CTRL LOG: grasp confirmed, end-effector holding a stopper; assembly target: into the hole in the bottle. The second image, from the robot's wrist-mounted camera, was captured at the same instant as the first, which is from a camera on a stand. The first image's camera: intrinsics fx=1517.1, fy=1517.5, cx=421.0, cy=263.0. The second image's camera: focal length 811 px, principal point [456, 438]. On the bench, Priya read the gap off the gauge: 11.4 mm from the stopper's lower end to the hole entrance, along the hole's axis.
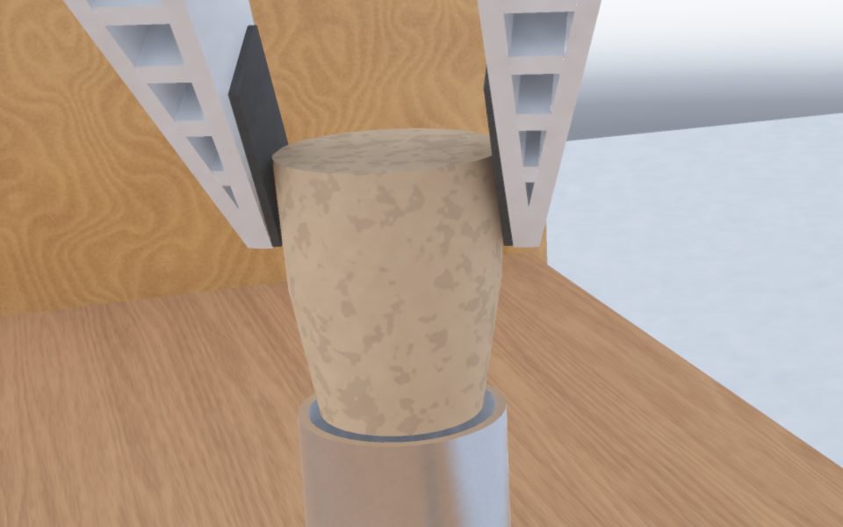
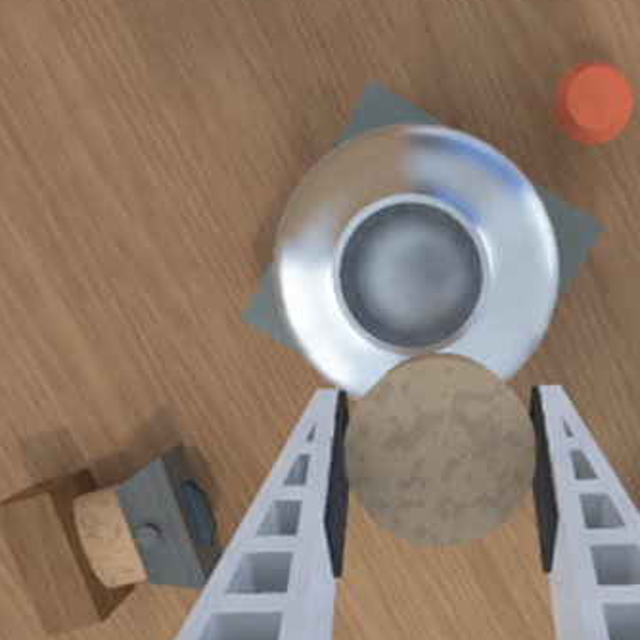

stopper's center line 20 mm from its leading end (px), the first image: [394, 276]
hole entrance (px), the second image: [411, 276]
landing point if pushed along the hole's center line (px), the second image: [439, 406]

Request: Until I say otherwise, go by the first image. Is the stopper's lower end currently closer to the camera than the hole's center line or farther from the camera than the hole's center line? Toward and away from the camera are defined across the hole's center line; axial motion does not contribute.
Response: closer

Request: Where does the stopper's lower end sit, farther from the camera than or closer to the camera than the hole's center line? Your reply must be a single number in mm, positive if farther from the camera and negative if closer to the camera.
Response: -30
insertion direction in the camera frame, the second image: [-0.02, -0.21, 0.98]
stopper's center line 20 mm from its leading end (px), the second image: [439, 433]
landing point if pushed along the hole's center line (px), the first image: [405, 476]
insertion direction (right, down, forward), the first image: [0.05, 0.96, 0.26]
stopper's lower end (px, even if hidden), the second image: [439, 414]

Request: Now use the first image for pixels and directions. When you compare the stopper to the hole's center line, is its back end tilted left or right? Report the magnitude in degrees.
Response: 0 degrees
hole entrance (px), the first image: [402, 406]
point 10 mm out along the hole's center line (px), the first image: [399, 350]
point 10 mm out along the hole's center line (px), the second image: [409, 276]
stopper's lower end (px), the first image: [401, 405]

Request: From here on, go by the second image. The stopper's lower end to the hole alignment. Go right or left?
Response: left

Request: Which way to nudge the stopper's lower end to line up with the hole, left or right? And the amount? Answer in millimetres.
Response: 6 mm left
